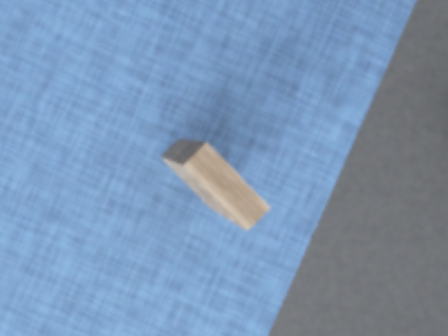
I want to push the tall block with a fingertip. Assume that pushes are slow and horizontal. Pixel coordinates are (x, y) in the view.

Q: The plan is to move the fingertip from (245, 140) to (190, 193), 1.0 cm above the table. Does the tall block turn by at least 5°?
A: Yes
